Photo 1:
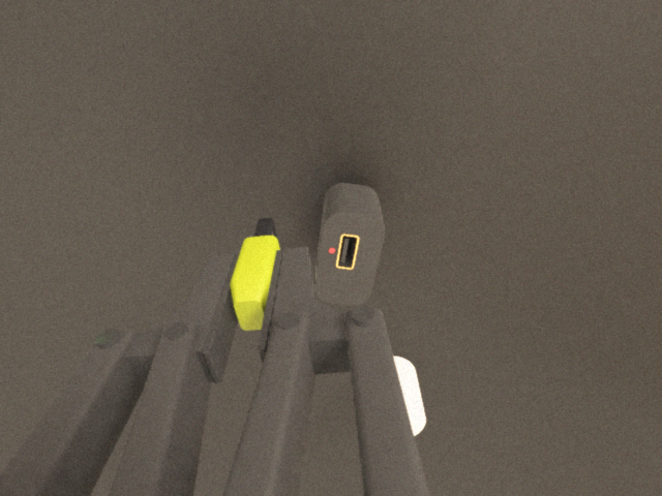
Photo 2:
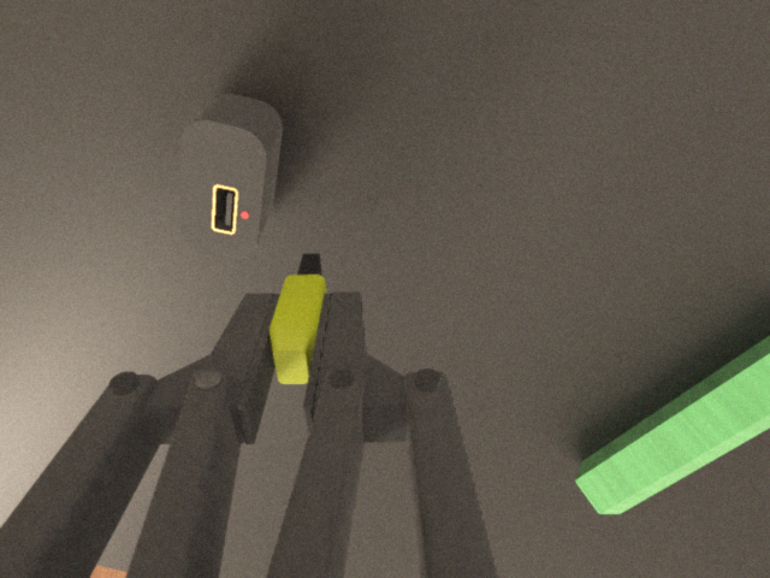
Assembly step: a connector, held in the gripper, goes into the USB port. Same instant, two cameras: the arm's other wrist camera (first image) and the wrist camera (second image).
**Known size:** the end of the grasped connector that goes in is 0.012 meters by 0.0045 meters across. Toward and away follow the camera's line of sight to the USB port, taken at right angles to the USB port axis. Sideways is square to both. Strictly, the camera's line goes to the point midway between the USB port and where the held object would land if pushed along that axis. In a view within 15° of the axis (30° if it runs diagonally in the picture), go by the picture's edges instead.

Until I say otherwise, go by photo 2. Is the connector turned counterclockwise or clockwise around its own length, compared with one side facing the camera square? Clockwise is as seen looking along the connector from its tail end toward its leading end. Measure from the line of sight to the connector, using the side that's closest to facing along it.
Counterclockwise
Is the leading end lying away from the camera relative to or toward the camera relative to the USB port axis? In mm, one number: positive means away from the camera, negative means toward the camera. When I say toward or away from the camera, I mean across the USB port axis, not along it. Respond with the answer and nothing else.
3.1
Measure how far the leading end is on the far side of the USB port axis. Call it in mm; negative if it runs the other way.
3.1
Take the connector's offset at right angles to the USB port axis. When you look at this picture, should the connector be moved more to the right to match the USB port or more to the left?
left
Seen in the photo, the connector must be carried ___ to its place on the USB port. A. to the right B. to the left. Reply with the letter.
B
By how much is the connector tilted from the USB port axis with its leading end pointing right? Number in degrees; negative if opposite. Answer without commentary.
1
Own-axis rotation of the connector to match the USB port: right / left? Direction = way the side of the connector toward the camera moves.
Right
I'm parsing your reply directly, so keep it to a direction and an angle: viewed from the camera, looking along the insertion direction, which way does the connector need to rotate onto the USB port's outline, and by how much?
clockwise 15°
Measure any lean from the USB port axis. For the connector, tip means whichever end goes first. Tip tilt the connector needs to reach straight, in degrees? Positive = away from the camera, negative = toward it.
-2°
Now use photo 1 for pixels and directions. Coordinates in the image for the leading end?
[269, 234]
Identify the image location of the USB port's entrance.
[347, 252]
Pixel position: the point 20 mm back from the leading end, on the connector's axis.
[260, 272]
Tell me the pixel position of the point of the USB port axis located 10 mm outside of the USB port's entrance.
[348, 268]
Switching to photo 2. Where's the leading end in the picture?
[313, 272]
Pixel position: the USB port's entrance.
[224, 210]
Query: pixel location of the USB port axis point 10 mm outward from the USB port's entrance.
[214, 228]
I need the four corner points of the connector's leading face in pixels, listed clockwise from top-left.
[302, 253], [320, 252], [323, 291], [307, 291]
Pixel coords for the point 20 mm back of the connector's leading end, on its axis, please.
[303, 317]
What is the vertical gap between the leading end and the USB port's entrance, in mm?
8.6
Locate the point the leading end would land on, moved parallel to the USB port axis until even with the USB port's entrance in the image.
[317, 255]
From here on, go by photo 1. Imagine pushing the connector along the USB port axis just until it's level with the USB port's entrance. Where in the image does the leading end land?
[273, 221]
